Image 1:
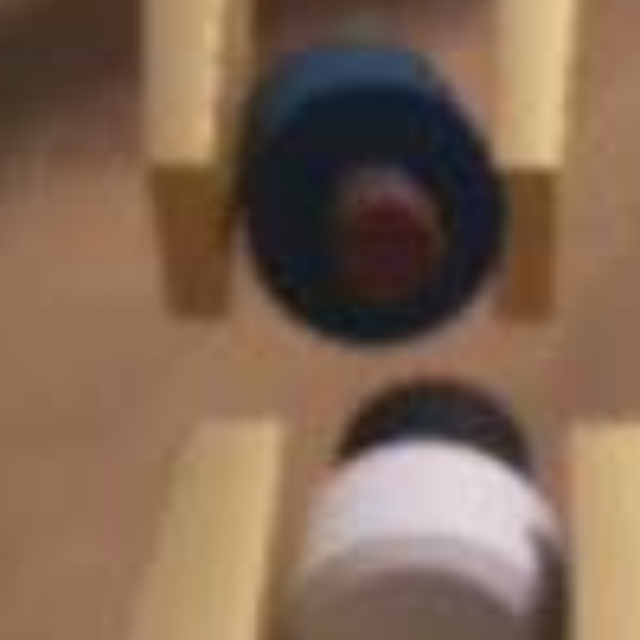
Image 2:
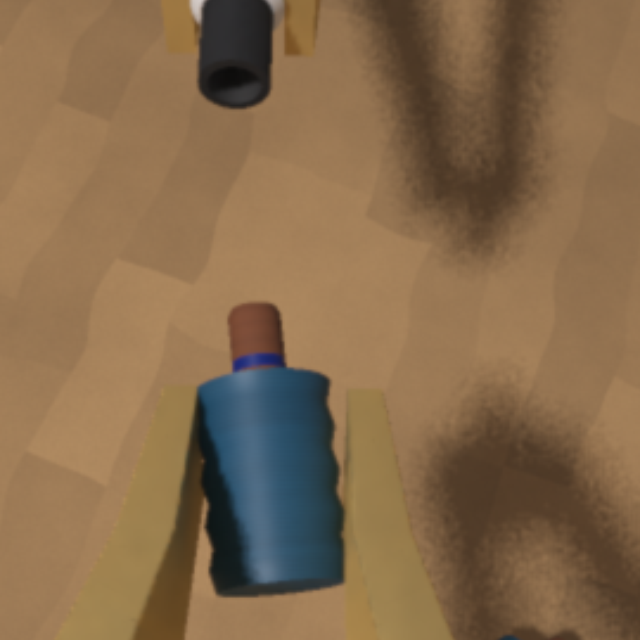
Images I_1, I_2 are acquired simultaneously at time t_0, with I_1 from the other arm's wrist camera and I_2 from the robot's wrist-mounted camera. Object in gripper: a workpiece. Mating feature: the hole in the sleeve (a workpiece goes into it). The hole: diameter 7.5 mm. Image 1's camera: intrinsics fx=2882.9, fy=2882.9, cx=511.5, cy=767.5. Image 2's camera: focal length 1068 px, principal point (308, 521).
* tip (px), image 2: (253, 310)
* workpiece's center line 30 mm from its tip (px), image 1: (354, 164)
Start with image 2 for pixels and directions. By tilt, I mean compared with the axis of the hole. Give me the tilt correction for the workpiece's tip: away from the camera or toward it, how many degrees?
Away from the camera, 6.1°
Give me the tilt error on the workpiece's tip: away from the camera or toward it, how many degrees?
Toward the camera, 6.1°
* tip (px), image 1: (388, 250)
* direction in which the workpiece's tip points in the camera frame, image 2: [-0.10, -0.98, 0.16]
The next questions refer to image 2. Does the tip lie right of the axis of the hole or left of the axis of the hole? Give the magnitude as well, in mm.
right, 3.8 mm
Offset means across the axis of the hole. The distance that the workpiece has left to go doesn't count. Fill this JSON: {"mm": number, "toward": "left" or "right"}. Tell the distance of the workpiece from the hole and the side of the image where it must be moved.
{"mm": 3.8, "toward": "left"}
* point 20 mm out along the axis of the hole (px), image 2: (228, 212)
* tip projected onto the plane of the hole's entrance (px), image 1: (359, 462)
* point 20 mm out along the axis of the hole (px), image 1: (443, 336)
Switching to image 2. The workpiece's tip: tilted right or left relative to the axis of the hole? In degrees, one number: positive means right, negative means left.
-7.6
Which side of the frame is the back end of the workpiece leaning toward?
Right
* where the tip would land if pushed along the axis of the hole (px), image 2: (262, 84)
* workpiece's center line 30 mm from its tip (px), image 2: (276, 539)
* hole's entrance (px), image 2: (234, 85)
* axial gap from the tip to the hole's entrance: 34.6 mm
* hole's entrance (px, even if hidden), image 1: (433, 469)
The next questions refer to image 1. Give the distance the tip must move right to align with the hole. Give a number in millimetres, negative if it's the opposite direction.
+3.9
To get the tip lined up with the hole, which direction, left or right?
right
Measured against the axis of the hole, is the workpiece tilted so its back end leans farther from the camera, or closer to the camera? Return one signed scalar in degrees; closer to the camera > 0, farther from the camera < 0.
-7.3
